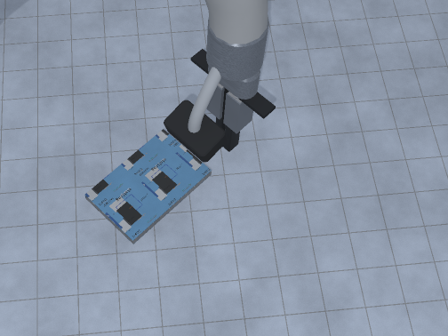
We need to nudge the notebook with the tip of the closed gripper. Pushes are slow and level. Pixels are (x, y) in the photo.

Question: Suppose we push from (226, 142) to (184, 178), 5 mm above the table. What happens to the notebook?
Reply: It slides, and turns clockwise by about 5° (seen from above).
